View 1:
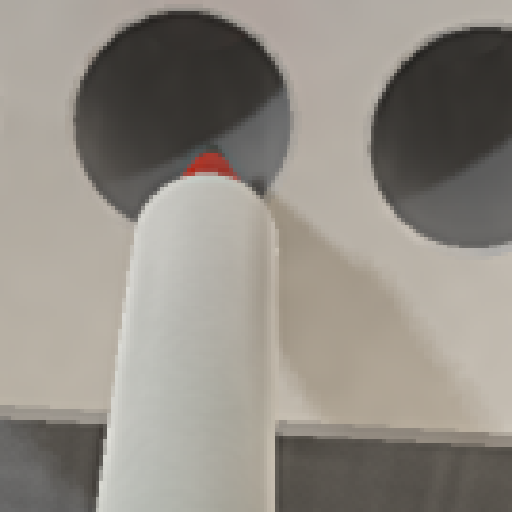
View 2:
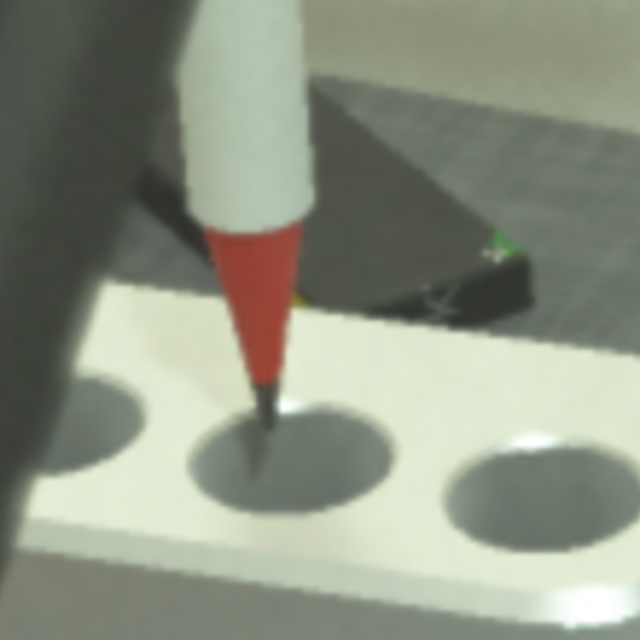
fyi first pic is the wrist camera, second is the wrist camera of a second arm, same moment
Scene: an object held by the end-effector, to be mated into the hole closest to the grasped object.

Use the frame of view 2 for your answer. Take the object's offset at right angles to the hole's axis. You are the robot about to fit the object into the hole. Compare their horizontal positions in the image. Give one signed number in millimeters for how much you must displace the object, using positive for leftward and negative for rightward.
-1 mm
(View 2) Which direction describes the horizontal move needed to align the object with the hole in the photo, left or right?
Right
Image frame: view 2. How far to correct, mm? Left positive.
-1 mm
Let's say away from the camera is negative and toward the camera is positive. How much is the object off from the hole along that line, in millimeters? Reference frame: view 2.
-2 mm
